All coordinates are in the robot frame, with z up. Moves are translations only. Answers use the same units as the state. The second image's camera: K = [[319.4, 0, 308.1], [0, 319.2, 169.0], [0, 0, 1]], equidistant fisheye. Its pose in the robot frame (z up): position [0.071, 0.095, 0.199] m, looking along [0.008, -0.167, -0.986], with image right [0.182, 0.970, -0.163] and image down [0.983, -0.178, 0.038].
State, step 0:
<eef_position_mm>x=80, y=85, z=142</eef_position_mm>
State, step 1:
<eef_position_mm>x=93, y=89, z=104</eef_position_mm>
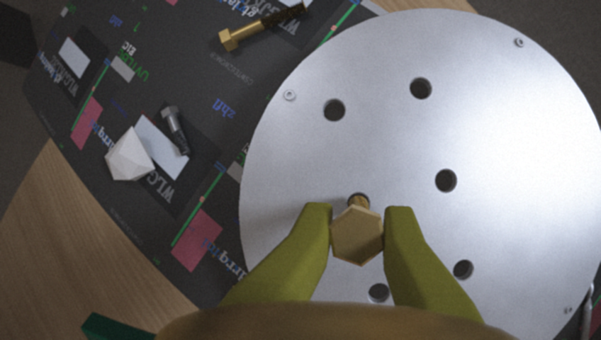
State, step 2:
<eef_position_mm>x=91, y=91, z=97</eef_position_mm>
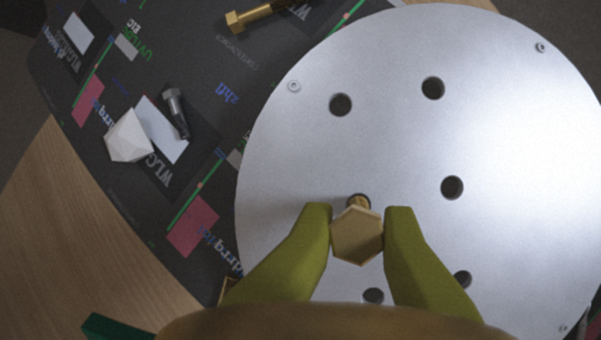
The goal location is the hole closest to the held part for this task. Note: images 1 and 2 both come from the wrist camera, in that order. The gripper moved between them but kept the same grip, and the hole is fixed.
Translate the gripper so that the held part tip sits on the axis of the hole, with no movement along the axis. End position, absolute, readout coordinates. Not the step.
x=91, y=91, z=97

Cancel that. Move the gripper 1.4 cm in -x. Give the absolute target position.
x=77, y=91, z=97

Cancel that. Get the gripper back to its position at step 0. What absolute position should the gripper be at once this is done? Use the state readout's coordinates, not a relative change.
x=80, y=85, z=142
